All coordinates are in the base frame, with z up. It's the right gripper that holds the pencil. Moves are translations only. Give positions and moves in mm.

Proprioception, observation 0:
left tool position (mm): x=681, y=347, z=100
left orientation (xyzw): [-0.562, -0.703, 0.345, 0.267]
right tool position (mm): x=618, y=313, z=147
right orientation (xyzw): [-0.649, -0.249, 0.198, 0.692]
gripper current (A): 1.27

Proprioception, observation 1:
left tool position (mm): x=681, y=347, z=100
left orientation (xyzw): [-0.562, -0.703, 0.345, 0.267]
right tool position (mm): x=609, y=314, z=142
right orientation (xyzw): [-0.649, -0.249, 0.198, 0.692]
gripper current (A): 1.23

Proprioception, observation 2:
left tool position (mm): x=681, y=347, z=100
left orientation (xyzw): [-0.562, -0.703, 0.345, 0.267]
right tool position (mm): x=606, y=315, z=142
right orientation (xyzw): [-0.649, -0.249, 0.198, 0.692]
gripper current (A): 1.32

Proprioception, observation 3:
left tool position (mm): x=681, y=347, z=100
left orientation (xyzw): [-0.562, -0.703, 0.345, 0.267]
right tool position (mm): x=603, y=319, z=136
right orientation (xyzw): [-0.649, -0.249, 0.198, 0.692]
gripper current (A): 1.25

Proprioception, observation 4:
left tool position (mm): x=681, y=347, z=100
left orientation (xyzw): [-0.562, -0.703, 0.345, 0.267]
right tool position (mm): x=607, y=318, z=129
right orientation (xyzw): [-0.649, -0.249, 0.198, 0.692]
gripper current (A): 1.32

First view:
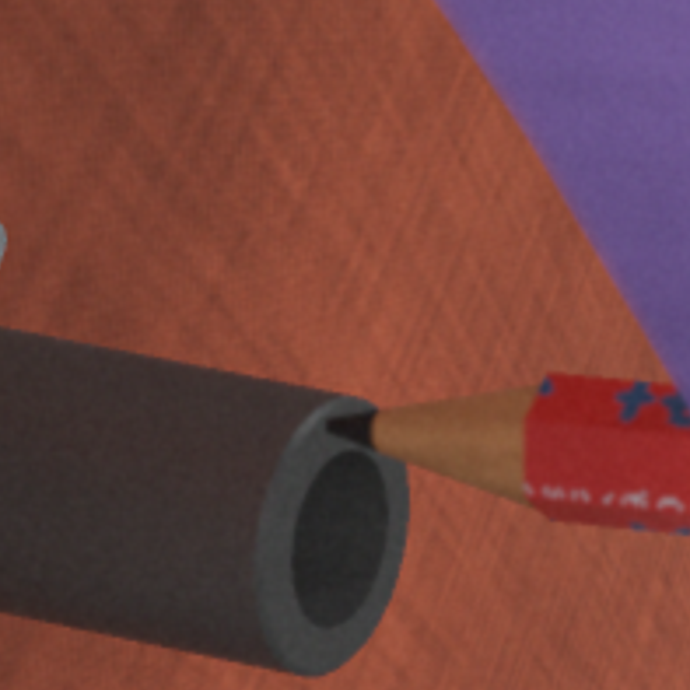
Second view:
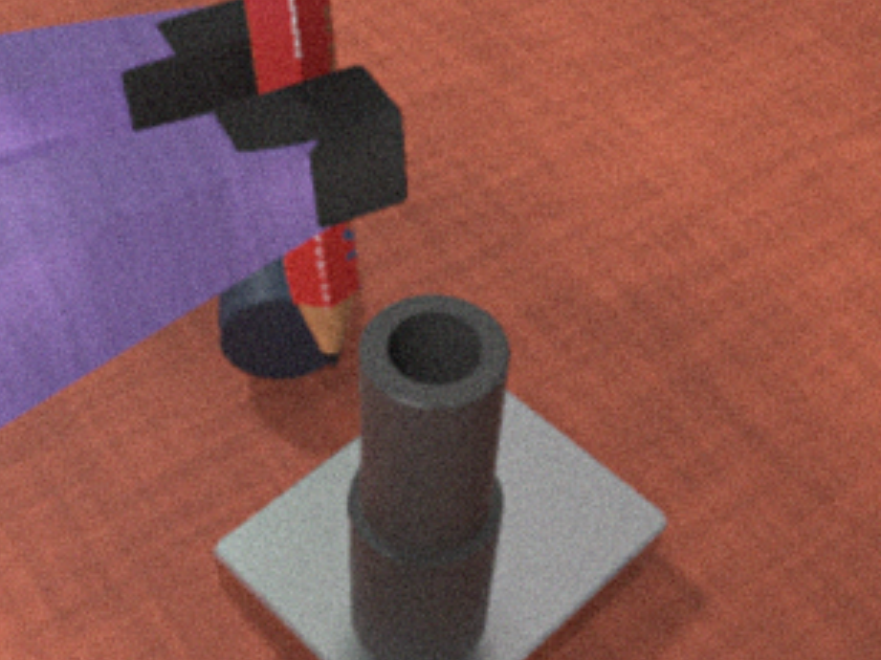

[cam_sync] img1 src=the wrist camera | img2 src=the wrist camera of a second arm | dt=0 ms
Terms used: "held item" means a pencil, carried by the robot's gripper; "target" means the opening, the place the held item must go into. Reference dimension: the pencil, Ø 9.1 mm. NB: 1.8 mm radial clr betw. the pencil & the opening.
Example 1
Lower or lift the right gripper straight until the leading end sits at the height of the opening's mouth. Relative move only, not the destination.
x=0, y=0, z=-5

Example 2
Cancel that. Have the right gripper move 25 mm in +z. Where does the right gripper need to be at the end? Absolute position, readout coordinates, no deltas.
x=607, y=318, z=154
